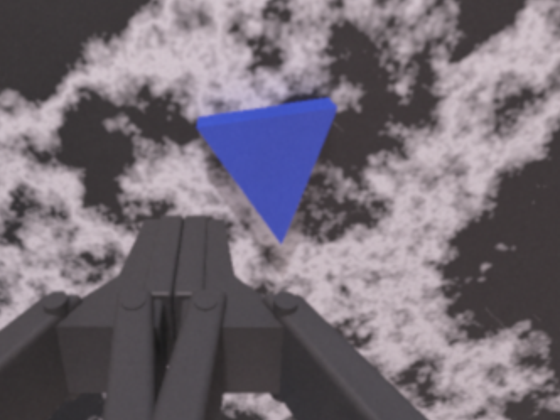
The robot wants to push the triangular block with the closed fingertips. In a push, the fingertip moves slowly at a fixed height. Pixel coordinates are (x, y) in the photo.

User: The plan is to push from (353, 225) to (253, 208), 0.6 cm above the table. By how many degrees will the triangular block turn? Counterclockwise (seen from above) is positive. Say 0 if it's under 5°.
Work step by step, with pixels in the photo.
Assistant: In the photo, it goes mostly left.
The center of mass is at (269, 157).
The push's line passes below the center of mass.
Pushing left, below the center of mass, turns it clockwise.
Answer: -38
